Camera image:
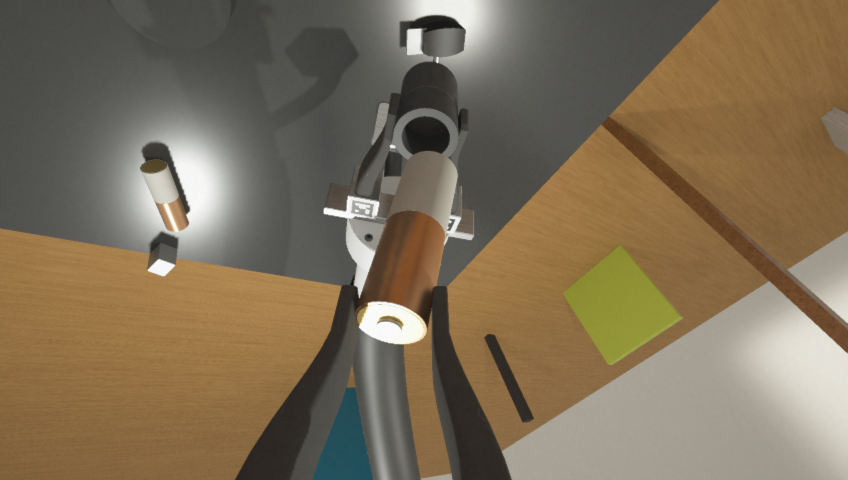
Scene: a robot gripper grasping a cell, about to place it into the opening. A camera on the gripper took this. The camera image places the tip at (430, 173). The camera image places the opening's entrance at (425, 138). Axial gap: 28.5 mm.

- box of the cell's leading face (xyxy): [404, 150, 457, 194]
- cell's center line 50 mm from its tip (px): (404, 270)
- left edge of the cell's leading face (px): (404, 169)
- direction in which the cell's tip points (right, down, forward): [0.18, -0.73, 0.66]
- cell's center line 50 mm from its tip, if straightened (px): (425, 273)
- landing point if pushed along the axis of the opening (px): (433, 133)
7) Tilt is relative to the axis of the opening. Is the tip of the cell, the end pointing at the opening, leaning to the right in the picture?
Yes
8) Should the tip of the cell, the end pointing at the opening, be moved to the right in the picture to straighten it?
No
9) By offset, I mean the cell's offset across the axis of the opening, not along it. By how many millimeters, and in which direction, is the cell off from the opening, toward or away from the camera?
2.8 mm toward the camera
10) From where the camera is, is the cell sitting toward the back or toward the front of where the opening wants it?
front
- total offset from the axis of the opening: 4.2 mm
